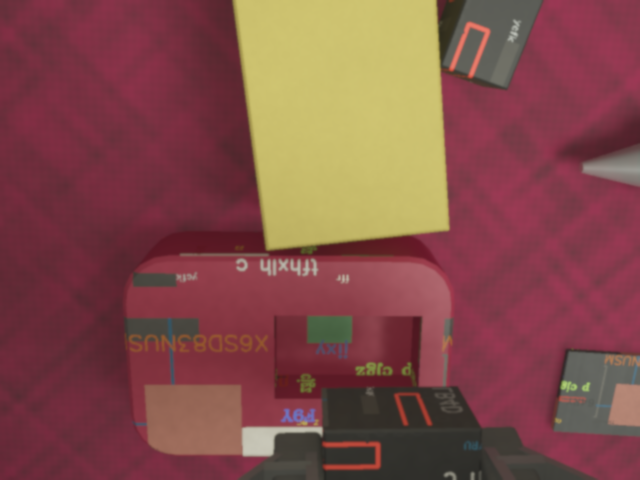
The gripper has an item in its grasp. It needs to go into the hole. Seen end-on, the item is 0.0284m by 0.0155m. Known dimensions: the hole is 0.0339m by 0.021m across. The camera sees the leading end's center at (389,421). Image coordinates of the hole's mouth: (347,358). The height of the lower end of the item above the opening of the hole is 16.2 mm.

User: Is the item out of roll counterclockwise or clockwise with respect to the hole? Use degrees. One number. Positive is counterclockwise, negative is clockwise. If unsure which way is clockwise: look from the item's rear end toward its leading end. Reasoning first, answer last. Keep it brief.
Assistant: Across its leading end, its midline runs from (324,422) to (454,420)
Matched to the hole, that would run from (324,421) to (454,421)
So it's rolled about 1° counterclockwise
=> 1

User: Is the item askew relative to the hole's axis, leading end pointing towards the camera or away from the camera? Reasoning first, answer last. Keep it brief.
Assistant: If it were straight, the item would be seen about 32° from end-on
It's seen about 25° from end-on
Its rear end leans 32 - 25 = 7° towards the camera, so its leading end points away from the camera
=> away

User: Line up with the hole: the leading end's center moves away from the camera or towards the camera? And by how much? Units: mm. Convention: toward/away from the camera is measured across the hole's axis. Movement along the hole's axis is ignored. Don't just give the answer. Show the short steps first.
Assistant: Leading end at (389,421), hole at (347,358)
Gap along the axis ≈ 16.2 mm
Pushed straight in, it lands at (380,384)
Its miss has a component of 32.0 px away from the camera
Scale that way ≈ 3.9 px/mm
Offset = 32.0 / 3.9 = 8.2 mm
=> 8.2 mm towards
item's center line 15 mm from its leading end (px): (398,455)
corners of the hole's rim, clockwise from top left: (274,315), (422,316), (418,398), (274,398)
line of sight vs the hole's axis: 26 deg
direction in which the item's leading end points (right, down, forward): [-0.01, -0.15, 0.99]
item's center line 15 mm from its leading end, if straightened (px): (399,463)
